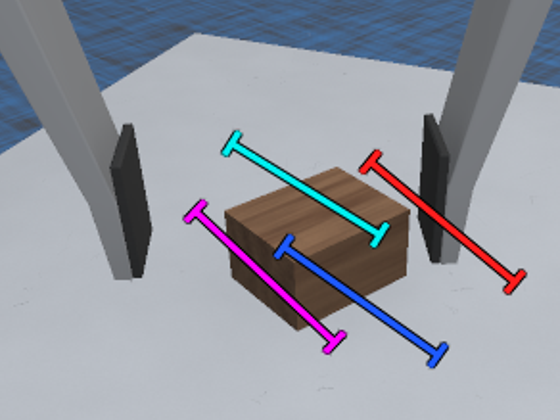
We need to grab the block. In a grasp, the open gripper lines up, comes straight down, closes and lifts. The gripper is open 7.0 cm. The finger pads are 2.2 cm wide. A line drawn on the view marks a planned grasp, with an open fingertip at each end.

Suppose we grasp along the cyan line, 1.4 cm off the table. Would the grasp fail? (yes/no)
yes
